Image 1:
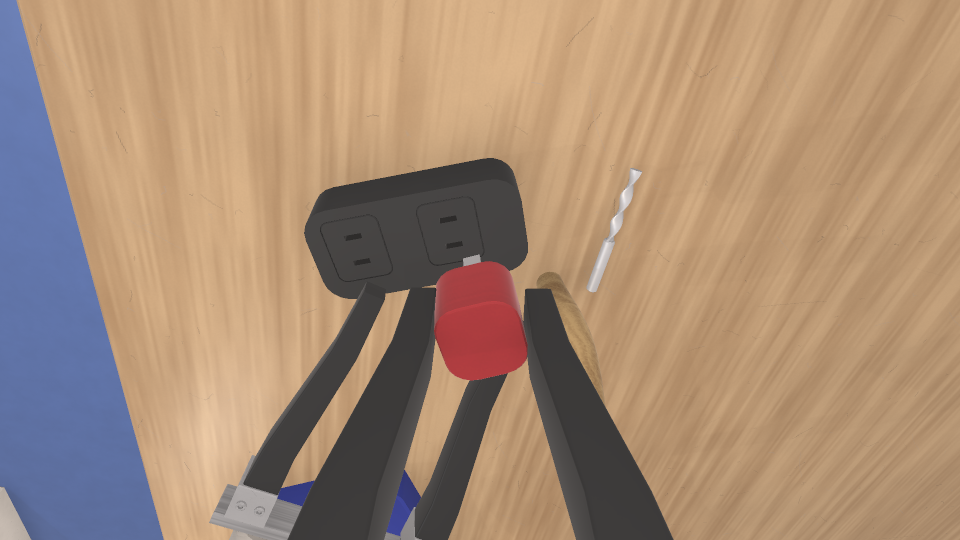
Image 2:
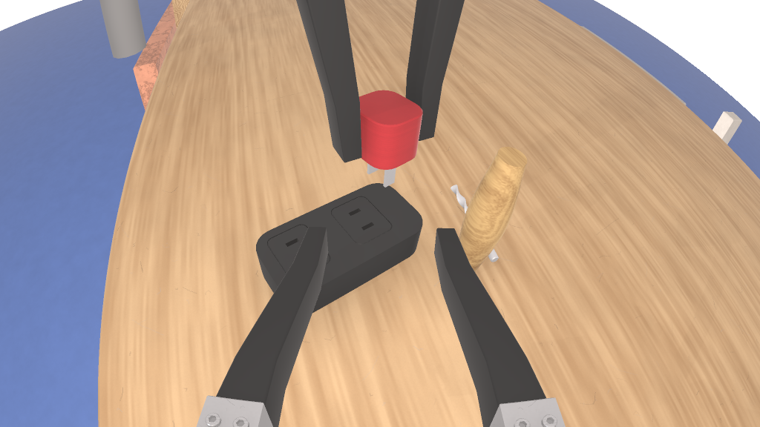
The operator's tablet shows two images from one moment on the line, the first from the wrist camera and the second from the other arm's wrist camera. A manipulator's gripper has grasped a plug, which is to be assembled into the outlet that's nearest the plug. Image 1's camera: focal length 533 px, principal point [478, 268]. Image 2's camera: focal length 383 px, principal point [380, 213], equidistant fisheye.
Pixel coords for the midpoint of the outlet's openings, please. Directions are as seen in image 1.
[451, 232]
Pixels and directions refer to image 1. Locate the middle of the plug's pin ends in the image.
[475, 271]
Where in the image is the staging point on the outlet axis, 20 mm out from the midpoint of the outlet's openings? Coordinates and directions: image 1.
[451, 257]
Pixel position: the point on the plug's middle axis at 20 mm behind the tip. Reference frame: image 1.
[478, 301]
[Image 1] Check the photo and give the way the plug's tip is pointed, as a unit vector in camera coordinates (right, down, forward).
[-0.05, -0.52, 0.85]
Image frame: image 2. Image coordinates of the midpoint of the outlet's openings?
[361, 219]
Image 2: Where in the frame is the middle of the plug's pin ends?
[380, 178]
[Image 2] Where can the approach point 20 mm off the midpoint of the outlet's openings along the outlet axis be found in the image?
[363, 193]
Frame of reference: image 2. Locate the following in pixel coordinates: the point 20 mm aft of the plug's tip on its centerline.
[383, 147]
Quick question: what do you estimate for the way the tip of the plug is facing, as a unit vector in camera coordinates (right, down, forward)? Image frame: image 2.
[-0.06, 0.70, 0.72]
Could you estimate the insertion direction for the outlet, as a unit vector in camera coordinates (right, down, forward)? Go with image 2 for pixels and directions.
[-0.09, 0.67, 0.74]
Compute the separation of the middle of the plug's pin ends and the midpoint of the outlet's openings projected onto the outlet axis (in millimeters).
29
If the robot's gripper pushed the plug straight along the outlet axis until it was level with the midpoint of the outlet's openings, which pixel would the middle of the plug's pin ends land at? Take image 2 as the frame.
[376, 215]
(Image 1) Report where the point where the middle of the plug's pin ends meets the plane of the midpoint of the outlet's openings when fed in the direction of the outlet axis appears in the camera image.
[472, 233]
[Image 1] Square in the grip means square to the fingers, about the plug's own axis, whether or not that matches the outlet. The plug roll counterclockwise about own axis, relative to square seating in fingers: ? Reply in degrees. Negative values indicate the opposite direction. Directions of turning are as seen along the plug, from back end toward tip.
15
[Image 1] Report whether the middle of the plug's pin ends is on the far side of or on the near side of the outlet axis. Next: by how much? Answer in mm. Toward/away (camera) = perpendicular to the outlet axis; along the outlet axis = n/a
1 mm to the far side
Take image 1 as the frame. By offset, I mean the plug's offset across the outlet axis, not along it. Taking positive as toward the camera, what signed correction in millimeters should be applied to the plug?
+1 mm
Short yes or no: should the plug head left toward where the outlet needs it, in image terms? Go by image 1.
Yes
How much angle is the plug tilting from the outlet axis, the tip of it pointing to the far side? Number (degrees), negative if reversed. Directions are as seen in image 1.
2
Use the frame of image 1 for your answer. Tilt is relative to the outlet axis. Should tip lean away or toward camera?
toward
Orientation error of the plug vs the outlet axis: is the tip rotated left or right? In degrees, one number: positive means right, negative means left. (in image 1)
0
